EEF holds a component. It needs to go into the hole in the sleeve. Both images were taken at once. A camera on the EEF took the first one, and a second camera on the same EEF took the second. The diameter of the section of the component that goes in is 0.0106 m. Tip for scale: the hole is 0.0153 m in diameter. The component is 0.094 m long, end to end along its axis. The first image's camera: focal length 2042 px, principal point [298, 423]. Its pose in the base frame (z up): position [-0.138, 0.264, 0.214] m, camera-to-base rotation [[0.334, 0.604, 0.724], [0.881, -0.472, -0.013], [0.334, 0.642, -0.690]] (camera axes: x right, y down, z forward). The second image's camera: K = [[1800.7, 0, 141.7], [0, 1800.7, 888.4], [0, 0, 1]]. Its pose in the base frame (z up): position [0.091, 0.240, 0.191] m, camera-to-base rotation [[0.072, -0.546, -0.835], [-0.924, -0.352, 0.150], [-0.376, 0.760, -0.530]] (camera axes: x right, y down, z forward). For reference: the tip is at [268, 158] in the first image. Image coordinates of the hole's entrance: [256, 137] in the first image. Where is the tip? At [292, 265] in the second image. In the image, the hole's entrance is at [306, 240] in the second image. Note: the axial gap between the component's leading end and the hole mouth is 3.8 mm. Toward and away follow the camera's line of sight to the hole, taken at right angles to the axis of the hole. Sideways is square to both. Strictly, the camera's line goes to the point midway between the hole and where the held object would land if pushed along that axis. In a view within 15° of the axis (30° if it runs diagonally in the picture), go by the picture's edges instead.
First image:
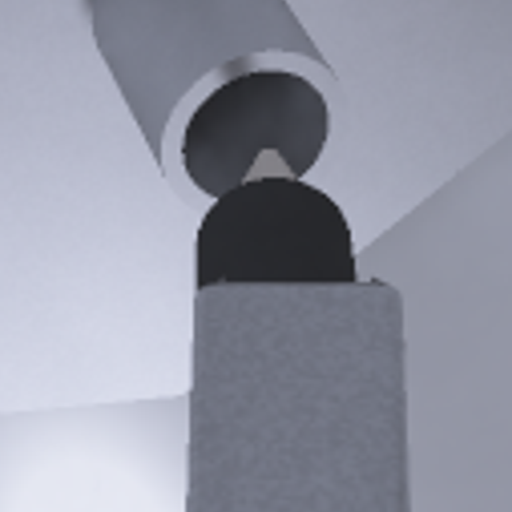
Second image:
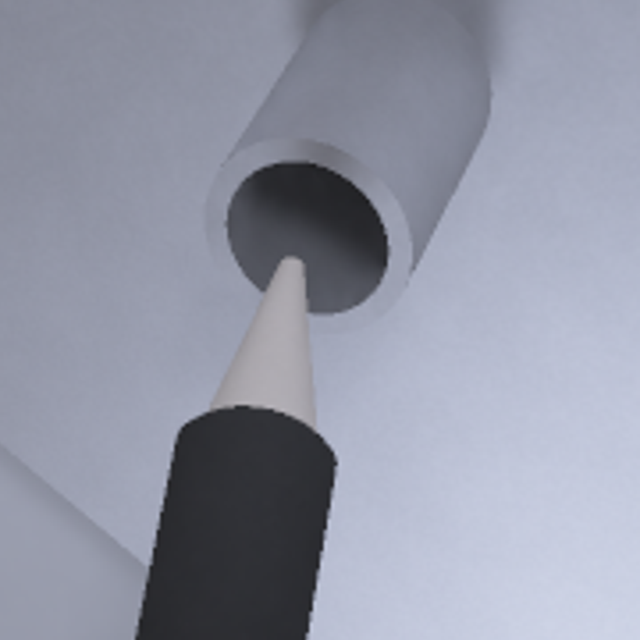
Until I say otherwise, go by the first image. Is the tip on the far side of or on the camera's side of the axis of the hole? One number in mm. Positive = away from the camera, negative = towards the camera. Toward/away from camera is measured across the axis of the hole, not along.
0.0
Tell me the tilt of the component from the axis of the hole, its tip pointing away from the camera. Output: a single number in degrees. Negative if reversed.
18
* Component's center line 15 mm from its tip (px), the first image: [272, 226]
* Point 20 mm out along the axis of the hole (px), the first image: [325, 256]
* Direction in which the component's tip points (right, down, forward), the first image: [-0.04, -0.53, 0.85]
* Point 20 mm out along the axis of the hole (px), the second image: [228, 376]
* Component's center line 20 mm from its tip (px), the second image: [254, 462]
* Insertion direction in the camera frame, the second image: [0.38, -0.76, 0.53]
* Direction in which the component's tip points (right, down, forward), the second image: [0.18, -0.94, 0.29]
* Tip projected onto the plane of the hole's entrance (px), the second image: [305, 240]
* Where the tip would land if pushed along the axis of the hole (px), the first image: [256, 137]
